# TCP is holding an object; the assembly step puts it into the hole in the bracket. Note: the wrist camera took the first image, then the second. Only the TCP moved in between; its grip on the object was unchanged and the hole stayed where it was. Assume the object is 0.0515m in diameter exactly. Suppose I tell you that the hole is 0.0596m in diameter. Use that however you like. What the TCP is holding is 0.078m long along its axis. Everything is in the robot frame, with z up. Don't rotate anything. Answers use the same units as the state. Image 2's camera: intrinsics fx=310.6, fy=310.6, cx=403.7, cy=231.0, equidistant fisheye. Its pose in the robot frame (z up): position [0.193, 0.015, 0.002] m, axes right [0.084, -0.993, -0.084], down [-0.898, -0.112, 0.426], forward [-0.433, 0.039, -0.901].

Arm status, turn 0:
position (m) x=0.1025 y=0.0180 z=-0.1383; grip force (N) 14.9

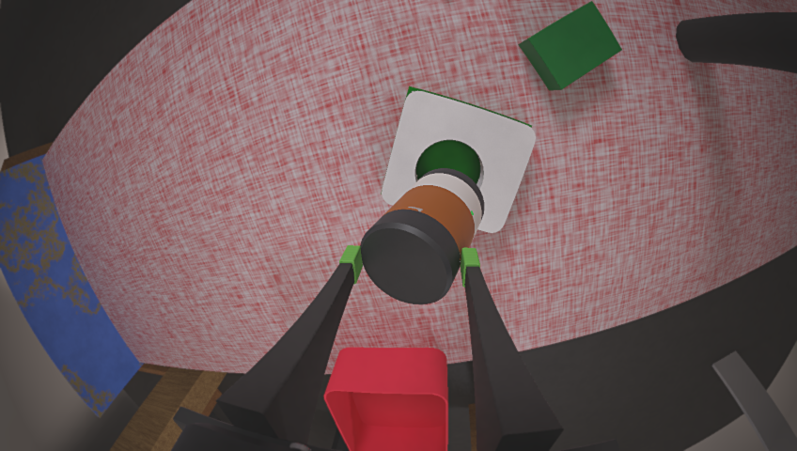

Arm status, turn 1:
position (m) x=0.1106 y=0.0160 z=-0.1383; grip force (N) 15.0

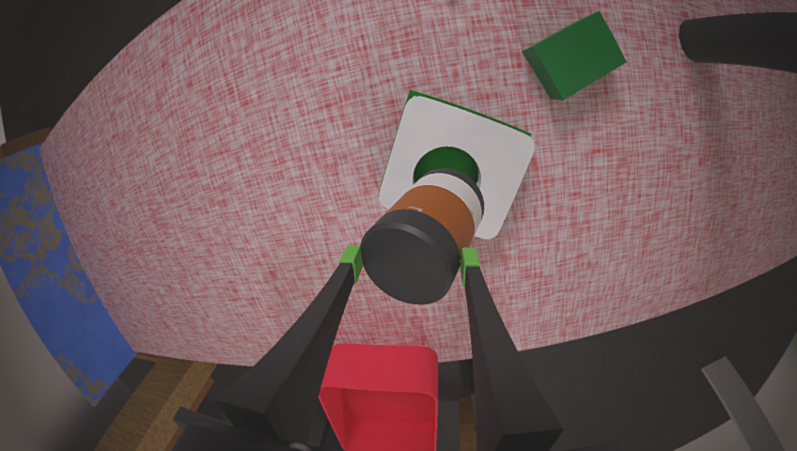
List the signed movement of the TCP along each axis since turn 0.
x=0.0081 y=-0.0020 z=0.0000
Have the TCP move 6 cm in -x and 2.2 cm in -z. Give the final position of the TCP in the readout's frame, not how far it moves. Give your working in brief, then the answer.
Now at x=0.1106 y=0.0160 z=-0.1383
Move by x=-0.0600 y=0.0000 z=-0.0220
x: 0.1106 - 0.0600 = 0.0506
y: 0.0160 + 0.0000 = 0.0160
z: -0.1383 - 0.0220 = -0.1603
So: x=0.0506 y=0.0160 z=-0.1603
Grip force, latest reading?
15.0 N
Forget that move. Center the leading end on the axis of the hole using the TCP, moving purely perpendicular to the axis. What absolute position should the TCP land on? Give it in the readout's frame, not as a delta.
x=0.1111 y=0.0149 z=-0.1383
